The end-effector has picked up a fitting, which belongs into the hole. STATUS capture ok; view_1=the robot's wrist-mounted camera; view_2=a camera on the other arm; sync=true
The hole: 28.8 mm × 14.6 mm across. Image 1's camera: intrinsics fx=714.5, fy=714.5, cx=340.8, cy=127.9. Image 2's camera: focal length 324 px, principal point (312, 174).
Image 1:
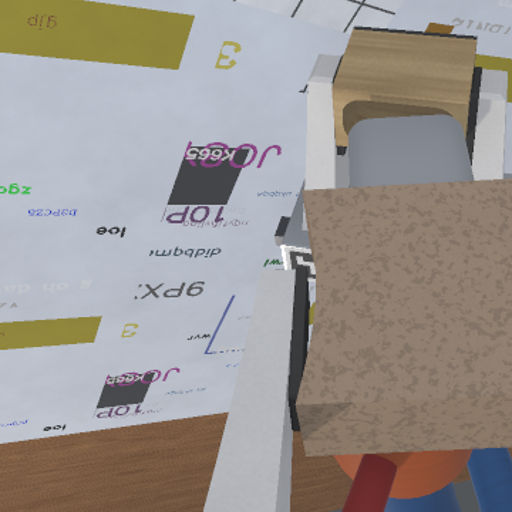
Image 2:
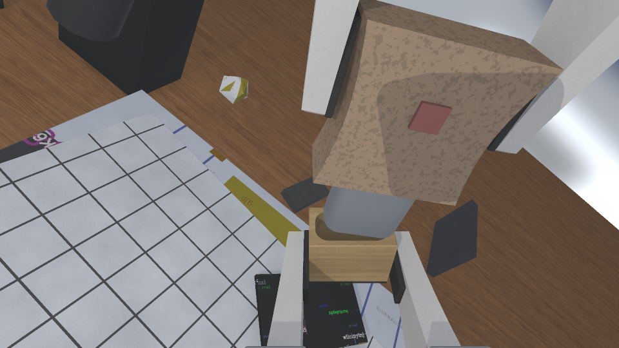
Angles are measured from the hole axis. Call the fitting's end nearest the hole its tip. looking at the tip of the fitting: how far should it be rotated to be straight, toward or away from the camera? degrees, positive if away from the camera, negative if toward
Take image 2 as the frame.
+4°
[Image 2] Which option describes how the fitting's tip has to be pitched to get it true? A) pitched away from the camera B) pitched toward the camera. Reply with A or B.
A
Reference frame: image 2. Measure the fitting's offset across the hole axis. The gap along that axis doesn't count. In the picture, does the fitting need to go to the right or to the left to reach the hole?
It needs to go to the left.
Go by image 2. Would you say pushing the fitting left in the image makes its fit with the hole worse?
No
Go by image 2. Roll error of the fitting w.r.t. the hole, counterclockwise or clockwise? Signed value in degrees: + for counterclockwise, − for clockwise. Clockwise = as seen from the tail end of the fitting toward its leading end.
1
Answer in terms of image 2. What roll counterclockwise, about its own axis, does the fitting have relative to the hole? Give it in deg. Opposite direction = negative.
1
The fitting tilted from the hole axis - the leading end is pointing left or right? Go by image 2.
Left
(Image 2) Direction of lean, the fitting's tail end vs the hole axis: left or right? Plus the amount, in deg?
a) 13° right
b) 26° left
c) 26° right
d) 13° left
a
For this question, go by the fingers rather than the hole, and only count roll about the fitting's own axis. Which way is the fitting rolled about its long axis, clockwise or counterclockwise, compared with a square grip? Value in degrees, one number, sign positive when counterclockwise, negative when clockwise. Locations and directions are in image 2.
3
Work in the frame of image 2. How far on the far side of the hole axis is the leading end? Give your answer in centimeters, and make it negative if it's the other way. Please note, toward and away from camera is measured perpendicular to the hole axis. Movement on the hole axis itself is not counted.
-0.01
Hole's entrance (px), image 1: (398, 125)
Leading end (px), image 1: (405, 137)
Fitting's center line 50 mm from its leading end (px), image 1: (426, 306)
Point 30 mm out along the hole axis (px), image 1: (377, 214)
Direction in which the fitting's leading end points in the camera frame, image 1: [-0.02, -0.66, 0.75]
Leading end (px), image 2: (357, 221)
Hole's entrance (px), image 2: (351, 225)
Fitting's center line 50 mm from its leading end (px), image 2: (413, 114)
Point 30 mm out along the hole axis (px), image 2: (358, 170)
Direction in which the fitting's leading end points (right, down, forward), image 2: [-0.23, 0.72, 0.66]
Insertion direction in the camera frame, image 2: [0.00, 0.73, 0.68]
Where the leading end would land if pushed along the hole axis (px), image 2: (356, 226)
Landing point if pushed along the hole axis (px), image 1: (406, 128)
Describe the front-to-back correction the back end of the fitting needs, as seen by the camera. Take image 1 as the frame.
Leaning away from the camera
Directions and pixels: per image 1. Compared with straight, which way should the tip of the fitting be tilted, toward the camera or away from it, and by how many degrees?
Toward the camera, 3°
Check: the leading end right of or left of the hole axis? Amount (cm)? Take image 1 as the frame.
Right, 0.22 cm
